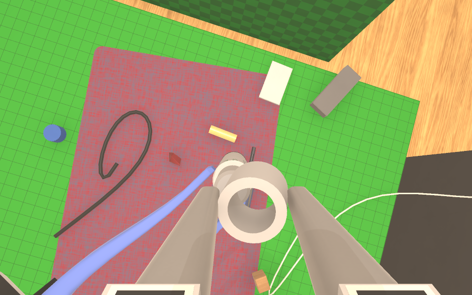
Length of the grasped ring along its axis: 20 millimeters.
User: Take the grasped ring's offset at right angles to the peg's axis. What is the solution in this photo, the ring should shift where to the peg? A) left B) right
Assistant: A
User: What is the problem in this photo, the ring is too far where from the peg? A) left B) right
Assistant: B
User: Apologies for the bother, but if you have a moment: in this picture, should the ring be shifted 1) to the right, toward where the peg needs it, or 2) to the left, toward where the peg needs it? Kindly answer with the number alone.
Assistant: 2
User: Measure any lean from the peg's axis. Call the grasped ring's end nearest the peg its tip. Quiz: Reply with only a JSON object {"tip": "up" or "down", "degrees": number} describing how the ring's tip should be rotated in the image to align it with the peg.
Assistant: {"tip": "down", "degrees": 11}
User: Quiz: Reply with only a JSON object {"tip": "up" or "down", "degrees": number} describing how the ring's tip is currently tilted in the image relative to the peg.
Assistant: {"tip": "up", "degrees": 11}
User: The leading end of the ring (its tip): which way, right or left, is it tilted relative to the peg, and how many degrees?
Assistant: Right, 9°
